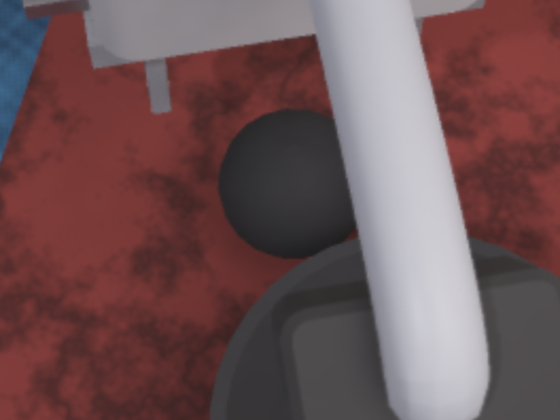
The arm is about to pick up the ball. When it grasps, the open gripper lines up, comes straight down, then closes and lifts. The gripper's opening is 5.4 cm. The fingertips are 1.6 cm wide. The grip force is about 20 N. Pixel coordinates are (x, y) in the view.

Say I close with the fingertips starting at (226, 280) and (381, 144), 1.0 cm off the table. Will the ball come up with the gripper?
Yes.
